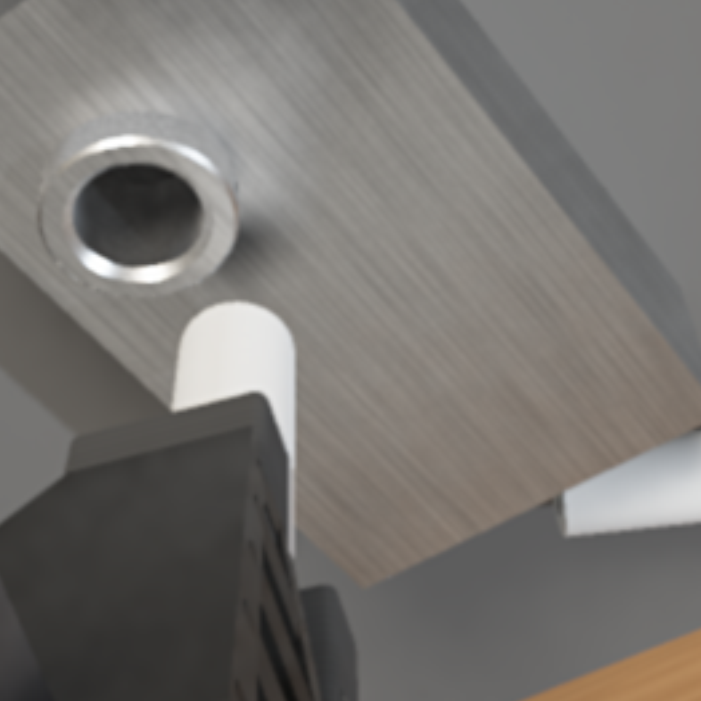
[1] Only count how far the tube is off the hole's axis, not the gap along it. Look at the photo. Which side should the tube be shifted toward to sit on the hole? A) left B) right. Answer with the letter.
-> A
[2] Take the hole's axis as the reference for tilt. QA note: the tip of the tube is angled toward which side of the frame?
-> Right
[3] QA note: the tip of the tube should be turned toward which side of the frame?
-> Left
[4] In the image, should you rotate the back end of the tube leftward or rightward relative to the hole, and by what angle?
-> Rightward, 3°
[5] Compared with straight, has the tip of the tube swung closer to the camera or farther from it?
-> farther
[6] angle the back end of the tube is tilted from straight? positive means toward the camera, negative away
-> +14°
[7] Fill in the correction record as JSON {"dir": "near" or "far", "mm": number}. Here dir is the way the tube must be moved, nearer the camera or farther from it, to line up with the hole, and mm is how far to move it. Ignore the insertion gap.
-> {"dir": "near", "mm": 13.5}
